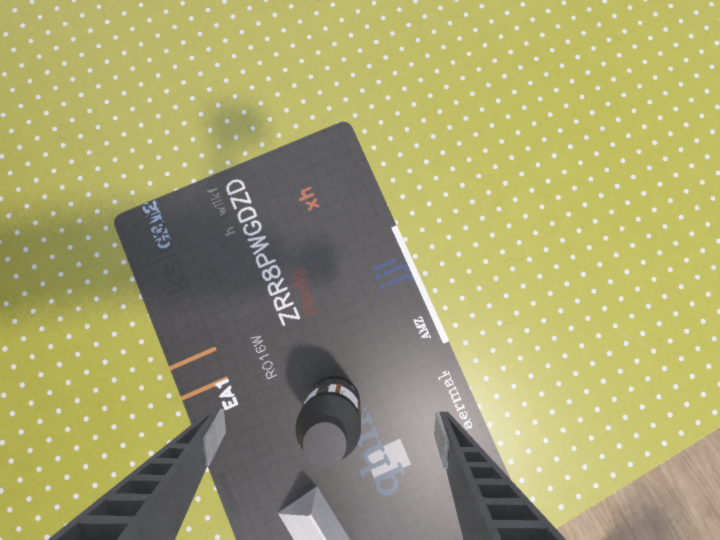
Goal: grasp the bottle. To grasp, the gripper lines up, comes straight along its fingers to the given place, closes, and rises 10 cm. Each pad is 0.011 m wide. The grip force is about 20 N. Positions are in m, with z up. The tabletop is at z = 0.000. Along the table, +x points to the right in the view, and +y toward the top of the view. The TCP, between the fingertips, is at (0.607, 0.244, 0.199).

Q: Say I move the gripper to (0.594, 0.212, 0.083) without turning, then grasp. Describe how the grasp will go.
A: It's held firmly, and lifts cleanly.

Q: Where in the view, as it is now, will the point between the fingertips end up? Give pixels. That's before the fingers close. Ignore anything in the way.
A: (323, 416)

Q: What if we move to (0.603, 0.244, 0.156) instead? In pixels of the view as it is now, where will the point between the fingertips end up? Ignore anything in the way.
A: (328, 394)

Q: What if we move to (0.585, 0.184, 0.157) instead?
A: (291, 519)

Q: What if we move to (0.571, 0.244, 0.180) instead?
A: (254, 408)

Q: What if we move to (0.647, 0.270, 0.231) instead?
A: (451, 369)

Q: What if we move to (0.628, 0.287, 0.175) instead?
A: (381, 311)

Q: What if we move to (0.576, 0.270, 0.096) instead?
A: (296, 333)

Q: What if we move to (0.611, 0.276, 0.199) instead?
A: (341, 340)

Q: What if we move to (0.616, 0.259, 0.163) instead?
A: (355, 367)
